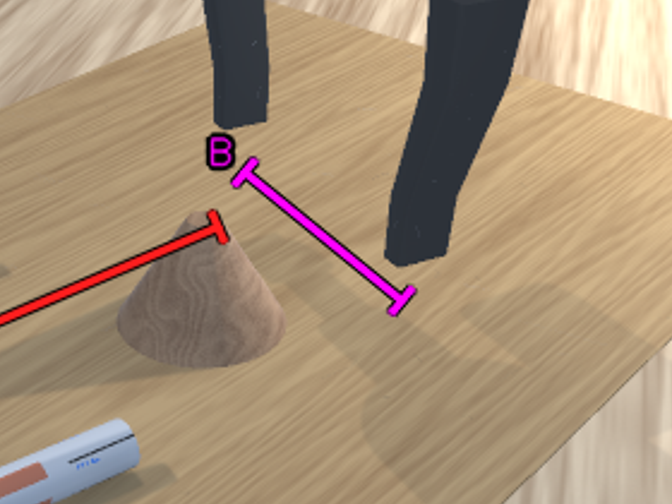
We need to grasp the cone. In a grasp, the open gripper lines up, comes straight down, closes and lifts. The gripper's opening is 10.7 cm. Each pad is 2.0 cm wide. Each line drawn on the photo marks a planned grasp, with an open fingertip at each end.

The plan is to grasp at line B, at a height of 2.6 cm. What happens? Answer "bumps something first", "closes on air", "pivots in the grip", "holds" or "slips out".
closes on air
